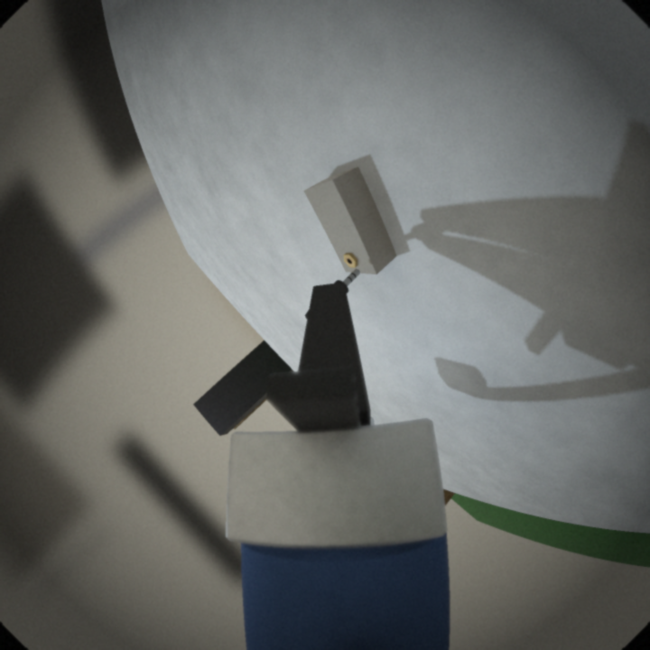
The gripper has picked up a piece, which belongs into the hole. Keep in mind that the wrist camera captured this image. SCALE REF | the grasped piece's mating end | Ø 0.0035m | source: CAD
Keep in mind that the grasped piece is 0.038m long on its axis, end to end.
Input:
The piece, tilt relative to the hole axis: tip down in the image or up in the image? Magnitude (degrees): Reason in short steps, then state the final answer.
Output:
Tip at [358, 270]
10 mm back along its center line: [346, 282]
If it were straight, that would be at [345, 281]
The difference has a component of 0.9 px down in the image
At about 1.99 px/mm, that's 0.9 / 1.99 = 0.5 mm
Its tail end leans asin(0.5 / 10) = 3° that way, so its tip points up in the image
Answer: up, 3°
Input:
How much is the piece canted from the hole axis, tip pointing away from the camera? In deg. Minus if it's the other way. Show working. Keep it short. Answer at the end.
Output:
If it were straight, the piece would be seen about 58° from end-on
It's seen about 53° from end-on
Its tail end leans 58 - 53 = 5° towards the camera, so its tip points away from the camera
Answer: +5
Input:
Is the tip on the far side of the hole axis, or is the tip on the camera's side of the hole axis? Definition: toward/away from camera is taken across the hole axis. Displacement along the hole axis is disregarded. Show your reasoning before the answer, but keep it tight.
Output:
Tip at [358, 270], hole at [349, 261]
Gap along the axis ≈ 5.0 mm
Pushed straight in, it lands at [364, 265]
Its miss has a component of 8.2 px towards the camera
Scale that way ≈ 1.0 px/mm
Offset = 8.2 / 1.0 = 8.2 mm
Answer: camera's side
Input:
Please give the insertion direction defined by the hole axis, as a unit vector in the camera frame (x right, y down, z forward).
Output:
[0.69, -0.64, 0.33]
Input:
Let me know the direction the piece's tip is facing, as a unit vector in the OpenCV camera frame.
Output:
[0.63, -0.66, 0.41]
